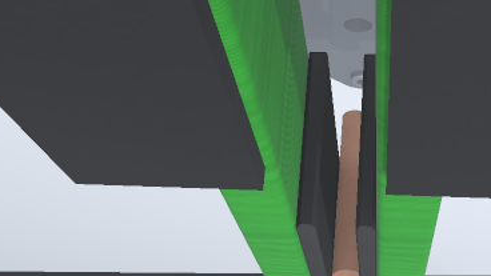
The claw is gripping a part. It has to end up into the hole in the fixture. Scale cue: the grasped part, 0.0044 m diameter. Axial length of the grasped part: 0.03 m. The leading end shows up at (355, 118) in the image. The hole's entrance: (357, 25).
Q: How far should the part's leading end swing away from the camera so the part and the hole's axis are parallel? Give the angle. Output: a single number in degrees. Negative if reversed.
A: -16
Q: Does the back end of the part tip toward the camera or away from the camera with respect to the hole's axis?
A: Toward
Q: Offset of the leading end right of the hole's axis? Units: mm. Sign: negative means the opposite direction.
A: 0
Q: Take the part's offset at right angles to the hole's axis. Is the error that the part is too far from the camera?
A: Yes
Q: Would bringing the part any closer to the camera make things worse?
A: No
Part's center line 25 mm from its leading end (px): (348, 246)
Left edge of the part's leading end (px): (342, 117)
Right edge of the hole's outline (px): (372, 26)
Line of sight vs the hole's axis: 61°
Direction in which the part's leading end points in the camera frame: [0.00, -0.81, 0.59]
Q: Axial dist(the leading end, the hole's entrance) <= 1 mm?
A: No
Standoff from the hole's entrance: 13 mm
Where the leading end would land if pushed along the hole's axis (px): (357, 47)
